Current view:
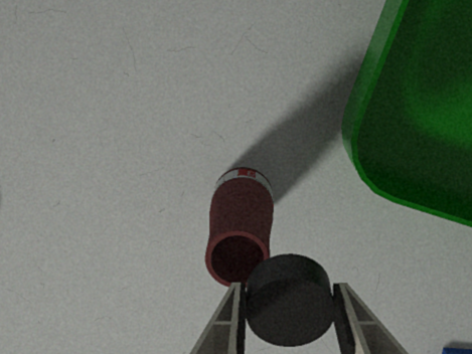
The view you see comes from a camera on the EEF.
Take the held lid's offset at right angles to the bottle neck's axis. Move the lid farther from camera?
No

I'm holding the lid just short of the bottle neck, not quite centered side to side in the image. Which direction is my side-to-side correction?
Leftward.

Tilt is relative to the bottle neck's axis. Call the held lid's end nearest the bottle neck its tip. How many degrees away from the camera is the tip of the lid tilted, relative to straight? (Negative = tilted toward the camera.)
-10°

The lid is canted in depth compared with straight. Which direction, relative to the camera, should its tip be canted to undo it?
Away from the camera
